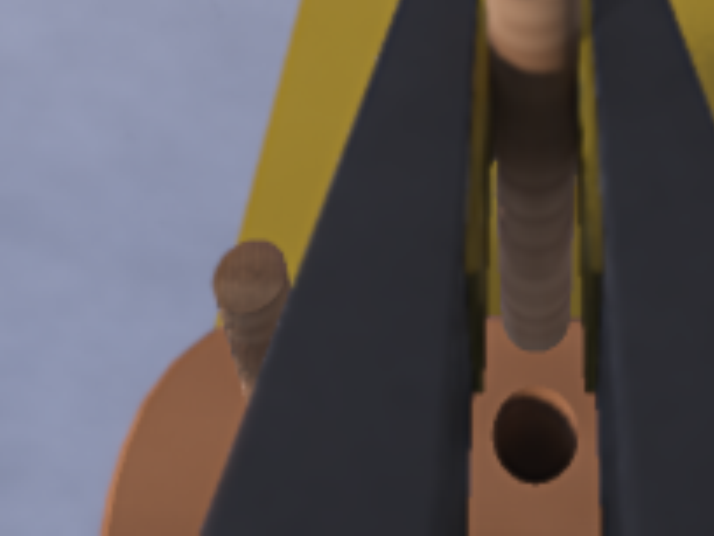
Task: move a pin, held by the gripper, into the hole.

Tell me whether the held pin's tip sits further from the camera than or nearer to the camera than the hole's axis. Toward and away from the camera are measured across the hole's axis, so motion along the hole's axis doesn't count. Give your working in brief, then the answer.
Leading end at (536, 314), hole at (535, 433)
Gap along the axis ≈ 16.2 mm
Pushed straight in, it lands at (535, 417)
Its miss has a component of 16.6 px further from the camera
Scale that way ≈ 13.98 px/mm
Offset = 16.6 / 13.98 = 1.2 mm
Answer: Further
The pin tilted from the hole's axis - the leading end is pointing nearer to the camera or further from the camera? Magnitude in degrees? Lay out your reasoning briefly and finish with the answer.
If it were straight, the pin would be seen about 26° from end-on
It's seen about 23° from end-on
Its back end leans 26 - 23 = 3° nearer to the camera, so its leading end points further from the camera
Answer: Further, 3°
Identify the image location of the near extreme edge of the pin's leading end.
(536, 352)
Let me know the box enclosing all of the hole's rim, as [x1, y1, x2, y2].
[492, 386, 578, 484]
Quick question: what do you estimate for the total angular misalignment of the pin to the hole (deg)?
3°
